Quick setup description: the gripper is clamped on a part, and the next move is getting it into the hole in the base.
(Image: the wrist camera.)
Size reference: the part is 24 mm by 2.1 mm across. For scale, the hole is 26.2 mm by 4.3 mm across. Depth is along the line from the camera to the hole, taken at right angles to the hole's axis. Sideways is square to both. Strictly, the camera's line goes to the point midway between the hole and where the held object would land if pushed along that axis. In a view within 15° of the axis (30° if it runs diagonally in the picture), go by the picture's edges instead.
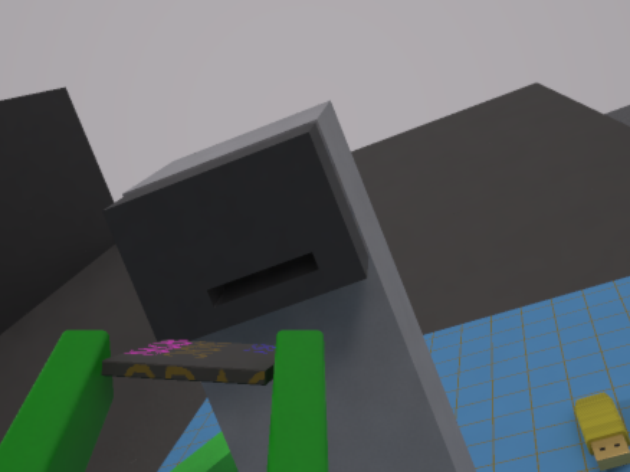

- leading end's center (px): (230, 348)
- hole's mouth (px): (262, 279)
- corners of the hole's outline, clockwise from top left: (206, 290), (312, 252), (319, 269), (213, 307)
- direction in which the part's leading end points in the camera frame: [0.12, 0.16, 0.98]
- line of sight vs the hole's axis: 20.0°
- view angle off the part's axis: 13.5°
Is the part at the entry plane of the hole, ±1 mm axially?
no
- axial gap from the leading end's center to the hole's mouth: 39.2 mm
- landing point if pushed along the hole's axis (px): (263, 280)
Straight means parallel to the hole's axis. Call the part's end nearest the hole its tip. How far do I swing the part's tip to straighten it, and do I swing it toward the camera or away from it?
14.5°, toward the camera
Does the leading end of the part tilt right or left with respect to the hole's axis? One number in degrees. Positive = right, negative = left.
8.5
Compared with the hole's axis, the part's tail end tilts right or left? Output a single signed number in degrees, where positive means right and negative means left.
-8.5
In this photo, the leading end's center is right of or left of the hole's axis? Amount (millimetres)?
right, 0.2 mm
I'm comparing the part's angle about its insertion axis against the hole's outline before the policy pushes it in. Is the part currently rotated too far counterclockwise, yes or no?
No.
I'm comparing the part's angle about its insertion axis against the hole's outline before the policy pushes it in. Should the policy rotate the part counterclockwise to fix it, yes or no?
Yes.
